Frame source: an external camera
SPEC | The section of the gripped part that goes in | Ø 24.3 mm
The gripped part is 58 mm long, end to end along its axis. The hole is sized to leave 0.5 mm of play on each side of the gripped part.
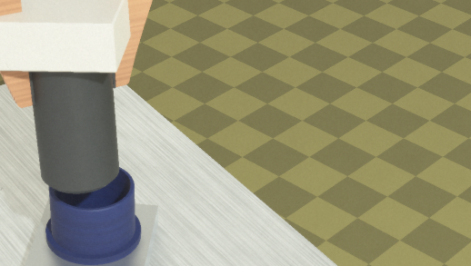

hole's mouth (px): (91, 185)
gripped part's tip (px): (80, 176)
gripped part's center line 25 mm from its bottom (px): (73, 104)
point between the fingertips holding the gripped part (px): (71, 93)
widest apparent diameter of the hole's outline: 78 px
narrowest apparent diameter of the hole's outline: 45 px
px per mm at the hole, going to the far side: 1.8
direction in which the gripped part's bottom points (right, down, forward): [0.04, 0.84, 0.54]
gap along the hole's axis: 10.6 mm
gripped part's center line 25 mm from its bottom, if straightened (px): (77, 107)
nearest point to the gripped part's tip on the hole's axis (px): (90, 157)
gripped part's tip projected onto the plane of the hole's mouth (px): (82, 204)
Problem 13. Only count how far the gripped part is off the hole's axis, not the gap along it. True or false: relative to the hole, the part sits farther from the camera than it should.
False
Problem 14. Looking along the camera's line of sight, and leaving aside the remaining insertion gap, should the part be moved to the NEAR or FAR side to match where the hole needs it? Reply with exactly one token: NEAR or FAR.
FAR
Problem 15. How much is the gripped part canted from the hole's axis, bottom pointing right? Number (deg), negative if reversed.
+3
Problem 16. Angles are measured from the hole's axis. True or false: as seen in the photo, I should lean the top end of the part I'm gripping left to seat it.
False
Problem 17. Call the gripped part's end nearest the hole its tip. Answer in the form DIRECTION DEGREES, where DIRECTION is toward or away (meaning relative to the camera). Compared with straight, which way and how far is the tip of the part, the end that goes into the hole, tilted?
toward 5
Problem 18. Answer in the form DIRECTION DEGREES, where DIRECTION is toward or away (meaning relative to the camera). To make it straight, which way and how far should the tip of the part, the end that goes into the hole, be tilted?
away 5
